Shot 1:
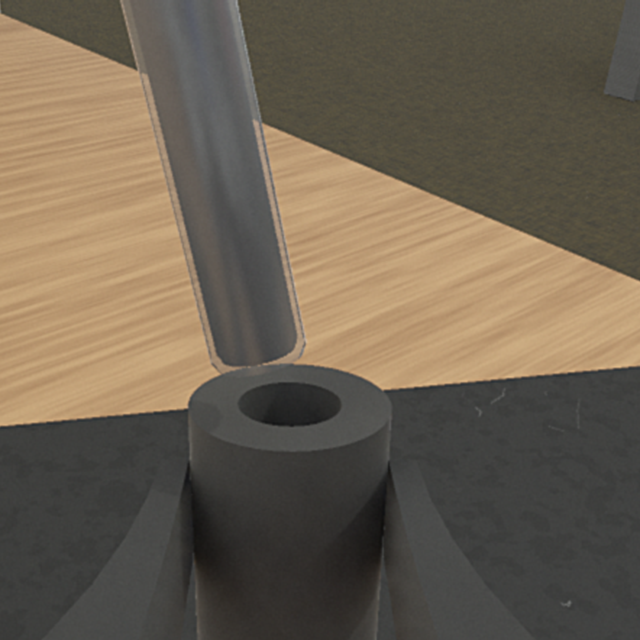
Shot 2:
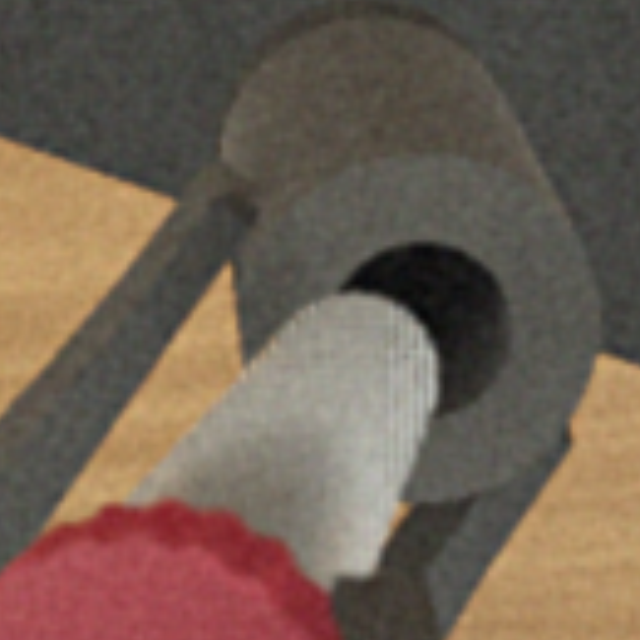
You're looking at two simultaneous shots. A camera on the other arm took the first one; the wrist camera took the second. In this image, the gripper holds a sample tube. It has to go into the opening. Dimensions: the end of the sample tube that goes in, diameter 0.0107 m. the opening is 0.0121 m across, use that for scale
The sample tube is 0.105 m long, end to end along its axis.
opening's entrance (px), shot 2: [420, 331]

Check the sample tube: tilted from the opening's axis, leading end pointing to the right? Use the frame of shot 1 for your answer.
yes

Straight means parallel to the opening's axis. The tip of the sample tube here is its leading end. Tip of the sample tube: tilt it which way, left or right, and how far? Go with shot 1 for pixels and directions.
12° to the left

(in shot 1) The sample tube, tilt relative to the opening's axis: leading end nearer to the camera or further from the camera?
nearer

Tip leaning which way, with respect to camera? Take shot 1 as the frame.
Toward the camera.

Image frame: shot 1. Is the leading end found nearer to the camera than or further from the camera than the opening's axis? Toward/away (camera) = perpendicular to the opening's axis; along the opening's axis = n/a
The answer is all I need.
nearer
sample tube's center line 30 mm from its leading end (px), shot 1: [195, 71]
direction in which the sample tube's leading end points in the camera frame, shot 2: [0.10, -0.17, 0.98]
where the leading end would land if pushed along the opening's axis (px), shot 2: [347, 346]
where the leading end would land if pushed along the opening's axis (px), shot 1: [260, 416]

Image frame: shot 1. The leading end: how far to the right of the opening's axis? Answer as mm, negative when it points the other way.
-3.4

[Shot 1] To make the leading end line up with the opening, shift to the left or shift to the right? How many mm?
right, 3.4 mm
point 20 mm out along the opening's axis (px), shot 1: [292, 233]
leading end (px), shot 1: [260, 359]
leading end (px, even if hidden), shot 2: [354, 376]
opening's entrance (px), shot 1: [289, 403]
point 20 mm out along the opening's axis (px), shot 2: [448, 423]
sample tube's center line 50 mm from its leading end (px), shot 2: [283, 491]
